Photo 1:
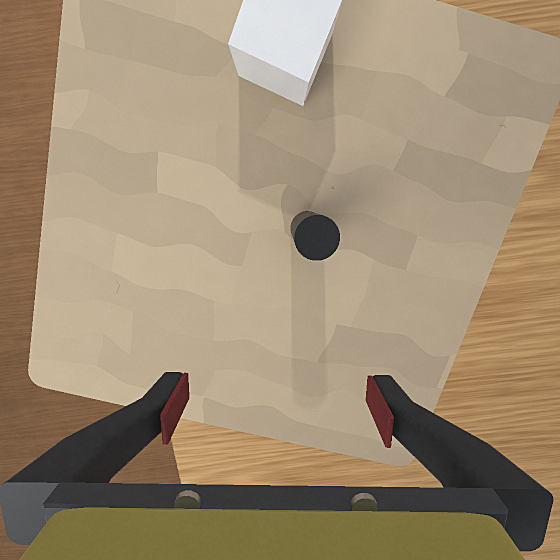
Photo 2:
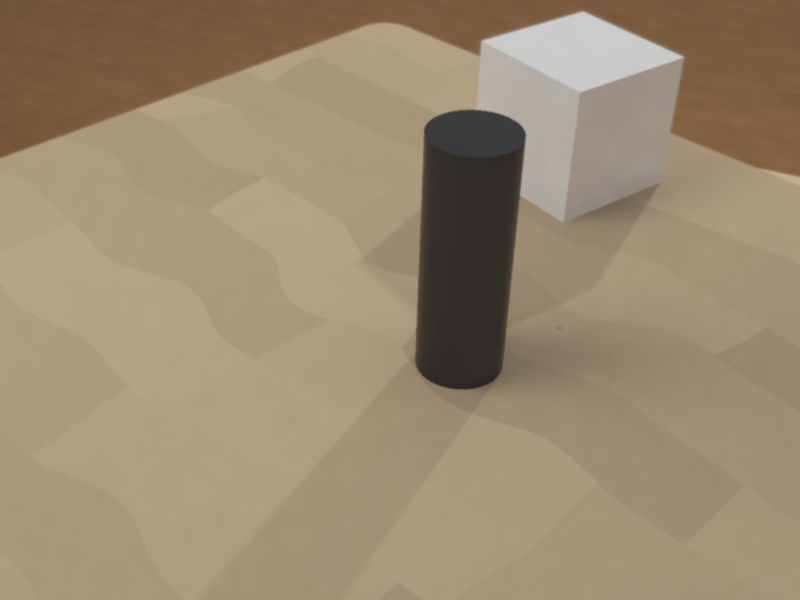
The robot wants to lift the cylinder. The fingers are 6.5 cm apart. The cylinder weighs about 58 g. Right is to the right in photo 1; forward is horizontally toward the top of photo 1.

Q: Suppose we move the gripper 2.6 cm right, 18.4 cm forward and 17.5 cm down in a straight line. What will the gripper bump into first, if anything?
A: The plastic cube
